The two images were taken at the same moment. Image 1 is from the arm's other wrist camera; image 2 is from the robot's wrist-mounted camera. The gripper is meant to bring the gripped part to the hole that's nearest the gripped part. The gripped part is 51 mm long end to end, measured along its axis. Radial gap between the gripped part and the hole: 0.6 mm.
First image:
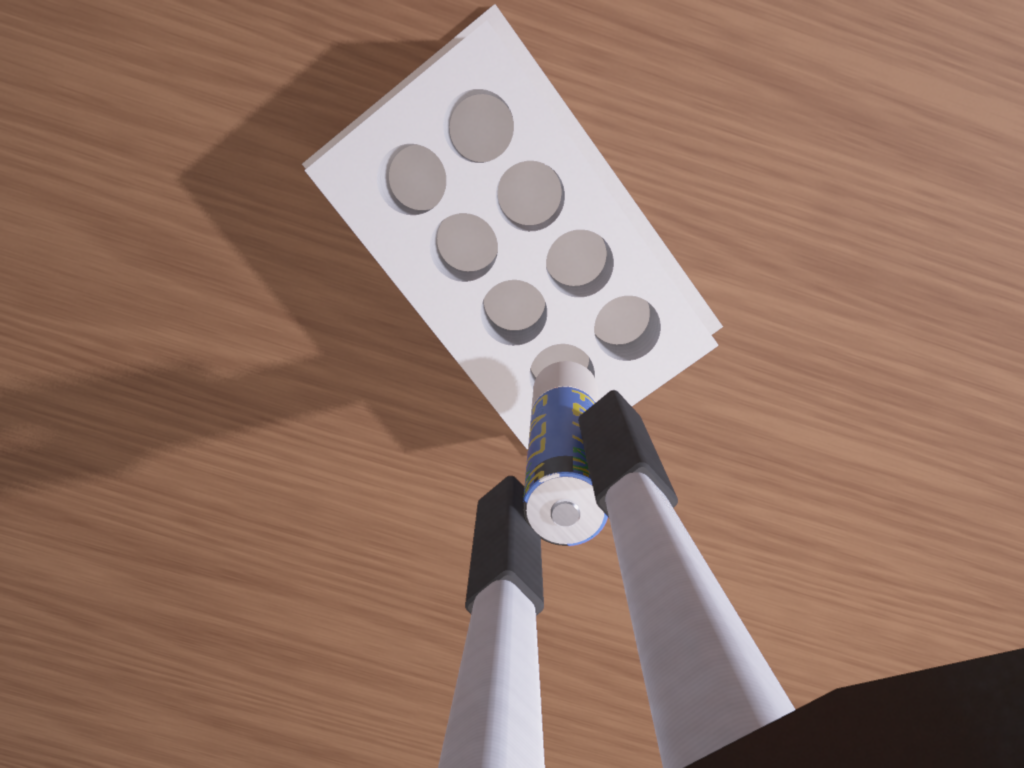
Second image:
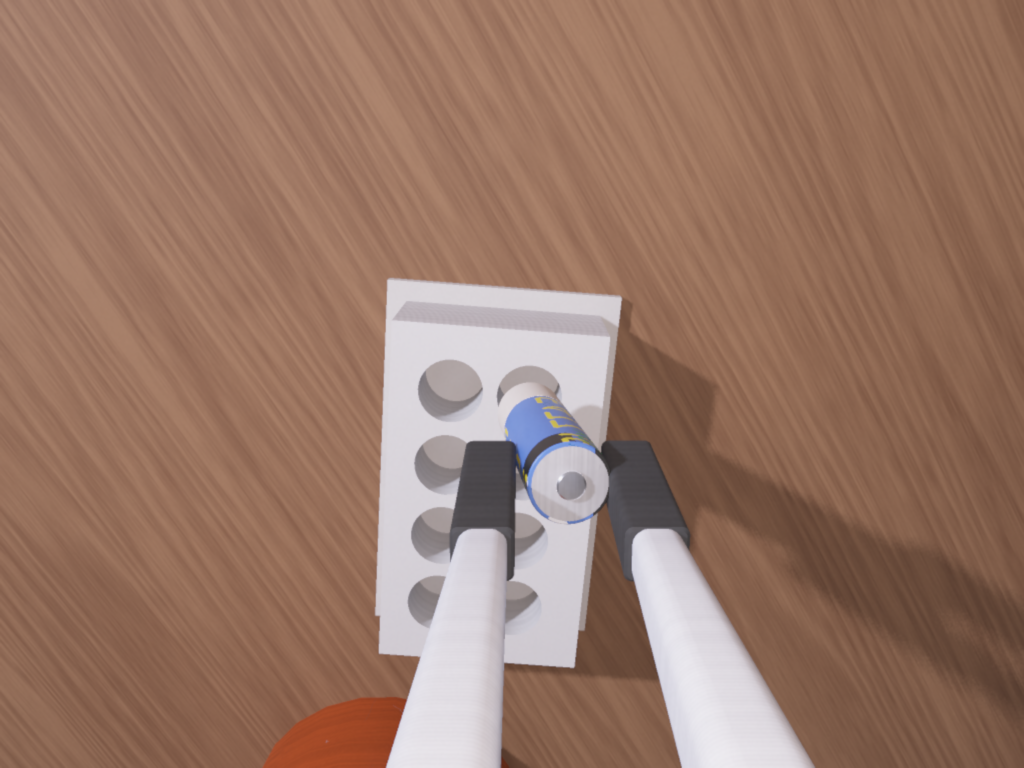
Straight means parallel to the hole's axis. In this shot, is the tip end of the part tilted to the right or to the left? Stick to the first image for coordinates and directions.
It's tilted to the right.
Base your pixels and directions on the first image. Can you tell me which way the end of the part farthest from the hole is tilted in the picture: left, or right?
Left
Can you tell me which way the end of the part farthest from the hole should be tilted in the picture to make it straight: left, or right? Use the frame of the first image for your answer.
Right
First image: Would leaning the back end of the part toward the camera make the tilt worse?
No
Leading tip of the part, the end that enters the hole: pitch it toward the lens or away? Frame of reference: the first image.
Away
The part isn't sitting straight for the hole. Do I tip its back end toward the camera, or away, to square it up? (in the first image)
Toward
